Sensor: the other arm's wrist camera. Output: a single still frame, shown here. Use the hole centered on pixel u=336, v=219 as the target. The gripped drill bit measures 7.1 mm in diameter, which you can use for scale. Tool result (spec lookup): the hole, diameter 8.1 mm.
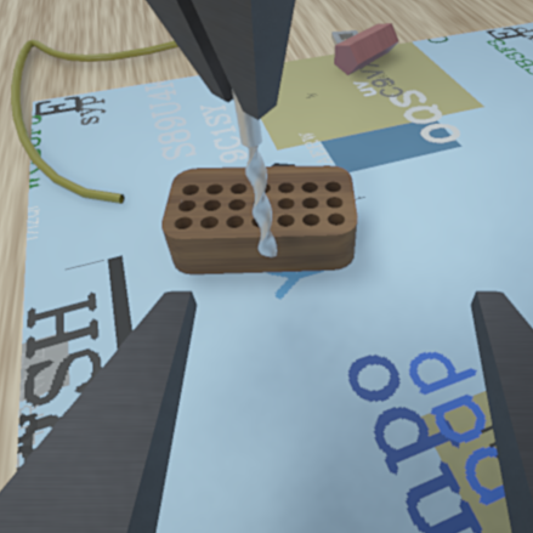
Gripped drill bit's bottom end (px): [268, 253]
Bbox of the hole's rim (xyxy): [327, 213, 345, 225]
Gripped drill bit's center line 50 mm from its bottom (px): [252, 144]
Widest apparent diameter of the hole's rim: 18 px
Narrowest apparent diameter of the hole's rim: 12 px
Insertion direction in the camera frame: [-0.03, 0.69, 0.72]
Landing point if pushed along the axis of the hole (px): [269, 266]
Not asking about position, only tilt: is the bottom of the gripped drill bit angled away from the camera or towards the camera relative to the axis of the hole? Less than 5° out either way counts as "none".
none
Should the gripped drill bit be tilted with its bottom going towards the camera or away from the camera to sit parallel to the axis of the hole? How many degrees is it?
Away, 3°
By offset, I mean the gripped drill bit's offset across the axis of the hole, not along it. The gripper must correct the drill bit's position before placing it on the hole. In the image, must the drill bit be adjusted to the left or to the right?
To the right
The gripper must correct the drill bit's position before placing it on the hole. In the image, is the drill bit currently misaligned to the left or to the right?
To the left
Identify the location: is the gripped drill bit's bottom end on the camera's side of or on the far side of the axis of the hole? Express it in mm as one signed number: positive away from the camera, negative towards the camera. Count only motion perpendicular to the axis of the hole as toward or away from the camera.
-27.1
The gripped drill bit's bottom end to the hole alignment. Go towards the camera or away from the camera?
Away
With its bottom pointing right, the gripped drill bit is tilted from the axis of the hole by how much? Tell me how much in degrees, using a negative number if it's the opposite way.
2
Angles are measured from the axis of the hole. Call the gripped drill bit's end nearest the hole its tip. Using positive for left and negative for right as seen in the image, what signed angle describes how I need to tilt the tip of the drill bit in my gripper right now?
2°
